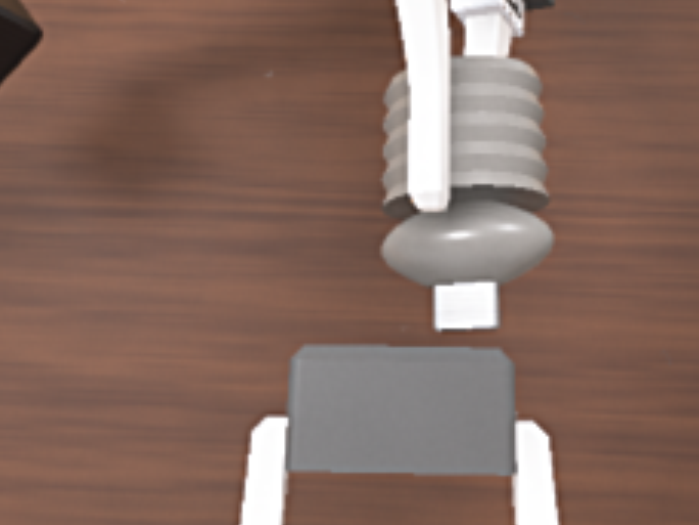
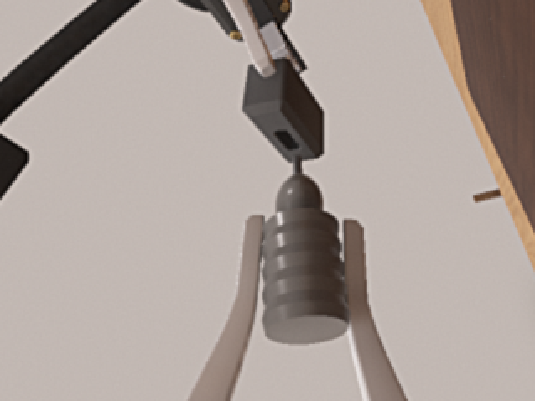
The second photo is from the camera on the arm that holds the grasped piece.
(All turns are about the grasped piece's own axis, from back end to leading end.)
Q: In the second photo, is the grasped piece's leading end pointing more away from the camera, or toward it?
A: away
